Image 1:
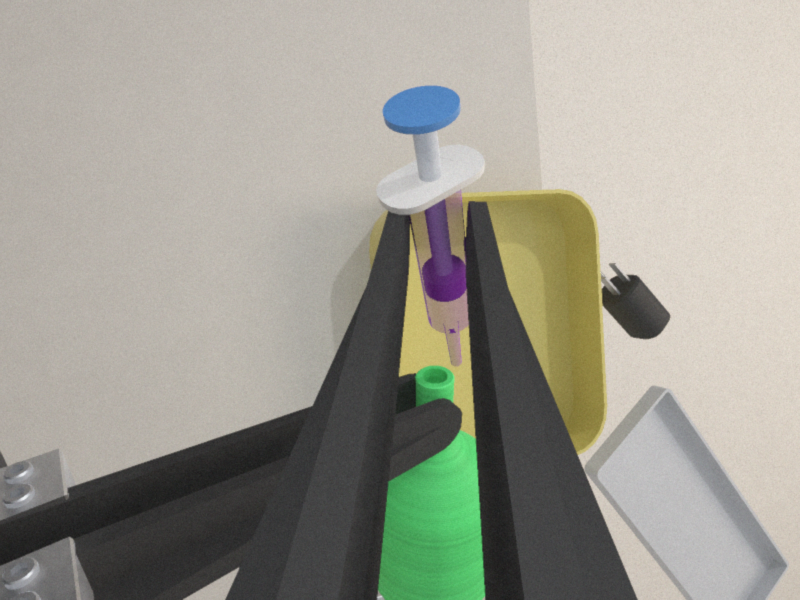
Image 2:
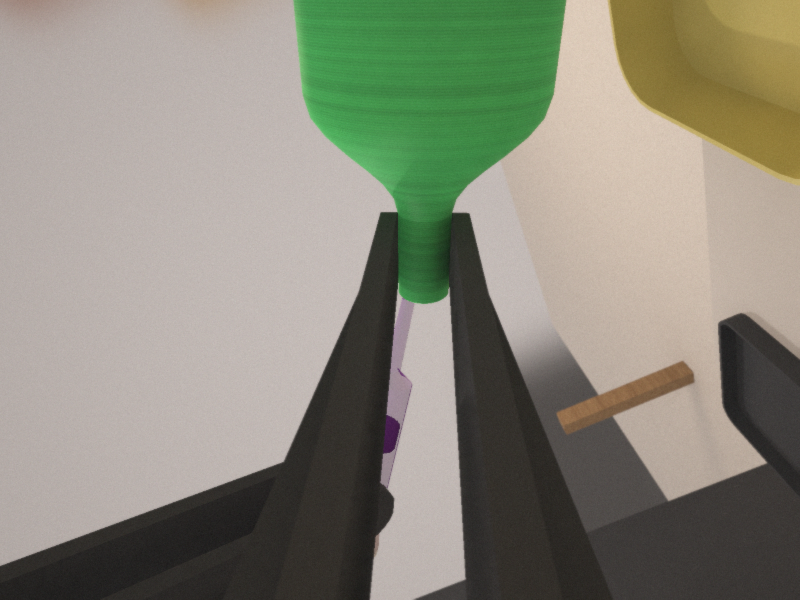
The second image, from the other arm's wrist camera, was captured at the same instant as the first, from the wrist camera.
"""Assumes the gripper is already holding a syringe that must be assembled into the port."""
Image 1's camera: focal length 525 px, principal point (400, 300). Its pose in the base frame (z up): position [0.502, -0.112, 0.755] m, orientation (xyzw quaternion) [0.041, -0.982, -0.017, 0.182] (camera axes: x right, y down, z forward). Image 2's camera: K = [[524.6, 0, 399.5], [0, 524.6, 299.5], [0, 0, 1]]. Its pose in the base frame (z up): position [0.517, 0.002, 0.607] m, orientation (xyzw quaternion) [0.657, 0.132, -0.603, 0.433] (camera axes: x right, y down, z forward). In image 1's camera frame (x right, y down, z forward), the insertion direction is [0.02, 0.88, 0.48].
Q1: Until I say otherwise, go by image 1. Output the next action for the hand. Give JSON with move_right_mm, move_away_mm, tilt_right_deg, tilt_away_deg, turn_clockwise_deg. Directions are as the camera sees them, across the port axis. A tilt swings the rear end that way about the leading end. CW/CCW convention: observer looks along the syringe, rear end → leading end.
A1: {"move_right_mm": -6.1, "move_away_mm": -0.3, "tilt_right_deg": 6, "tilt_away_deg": 21, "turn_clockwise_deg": 0}
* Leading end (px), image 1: (456, 362)
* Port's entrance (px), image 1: (435, 375)
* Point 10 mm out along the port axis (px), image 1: (435, 347)
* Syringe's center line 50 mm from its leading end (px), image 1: (438, 235)
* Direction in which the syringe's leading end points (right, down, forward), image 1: [0.16, 0.65, 0.74]
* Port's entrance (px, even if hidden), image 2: (423, 291)
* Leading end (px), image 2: (408, 299)
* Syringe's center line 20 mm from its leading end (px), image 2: (391, 374)
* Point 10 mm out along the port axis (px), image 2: (422, 327)
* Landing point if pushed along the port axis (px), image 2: (408, 281)
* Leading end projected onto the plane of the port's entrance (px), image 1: (455, 376)
